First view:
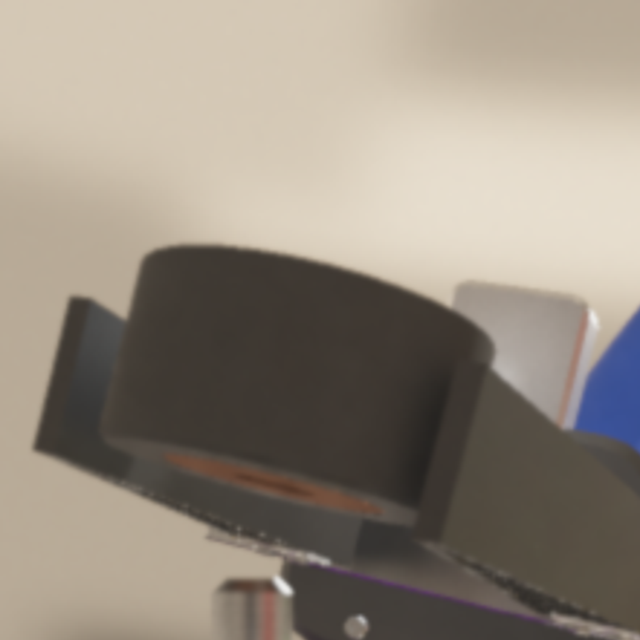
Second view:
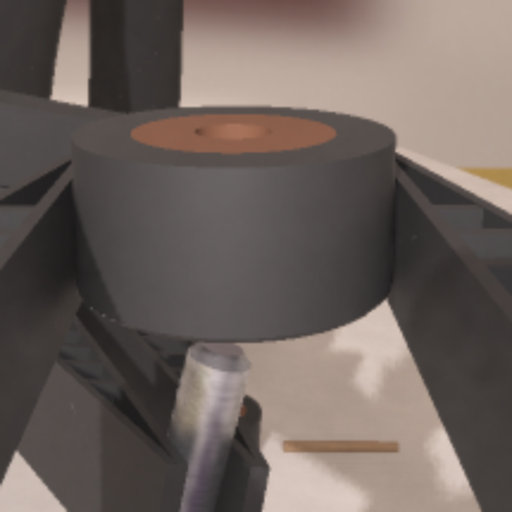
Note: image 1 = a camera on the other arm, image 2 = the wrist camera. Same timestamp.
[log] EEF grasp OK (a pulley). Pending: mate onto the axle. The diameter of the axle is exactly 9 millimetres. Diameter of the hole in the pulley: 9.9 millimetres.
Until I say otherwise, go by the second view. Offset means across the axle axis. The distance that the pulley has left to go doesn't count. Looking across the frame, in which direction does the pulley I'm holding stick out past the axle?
To the left.
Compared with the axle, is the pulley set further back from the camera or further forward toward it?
Further forward
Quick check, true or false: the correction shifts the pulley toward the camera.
False
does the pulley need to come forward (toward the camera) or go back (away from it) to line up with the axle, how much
back, 4.0 mm
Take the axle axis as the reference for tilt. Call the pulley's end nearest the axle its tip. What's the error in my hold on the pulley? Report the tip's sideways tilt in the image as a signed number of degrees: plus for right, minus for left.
14°
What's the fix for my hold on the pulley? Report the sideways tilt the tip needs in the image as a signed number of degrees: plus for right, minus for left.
-14°
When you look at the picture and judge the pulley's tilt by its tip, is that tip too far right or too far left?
The tip is too far right.
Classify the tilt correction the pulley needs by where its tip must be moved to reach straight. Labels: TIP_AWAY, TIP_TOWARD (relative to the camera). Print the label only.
TIP_TOWARD
